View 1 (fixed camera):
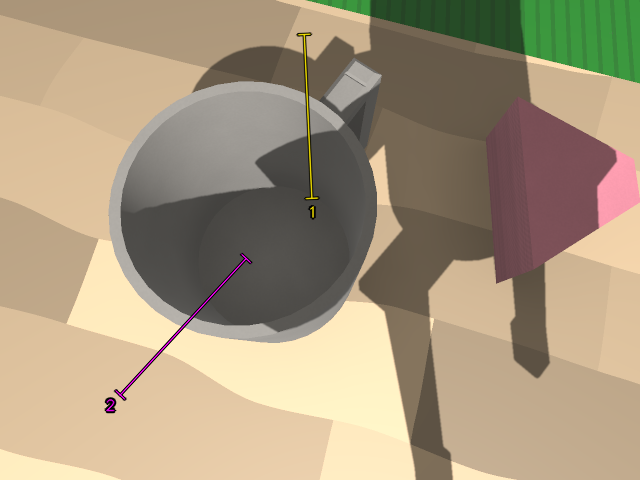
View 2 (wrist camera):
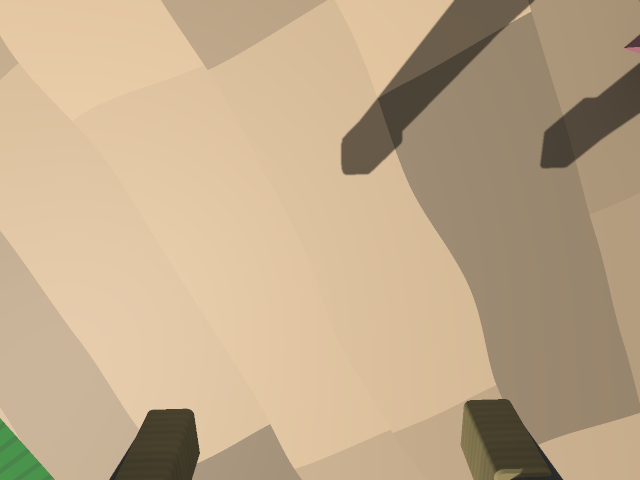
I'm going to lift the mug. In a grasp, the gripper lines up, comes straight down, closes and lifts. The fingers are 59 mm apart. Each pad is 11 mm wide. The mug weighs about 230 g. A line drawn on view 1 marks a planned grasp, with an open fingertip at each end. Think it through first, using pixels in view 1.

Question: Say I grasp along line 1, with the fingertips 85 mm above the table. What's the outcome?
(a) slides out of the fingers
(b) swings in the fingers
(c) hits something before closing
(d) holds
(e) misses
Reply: Open fingertips: (304, 34) and (311, 198)
Way in: clear.
The fingers overlap it by 7 mm from their tips.
Width at the pads: 11 mm
Once gripped, the pads press on it head-on.
Weight: about 230 g
Center of mass: (273, 229), 32 mm horizontally from the middle of where it's gripped
The pads can hold that.
Answer: d
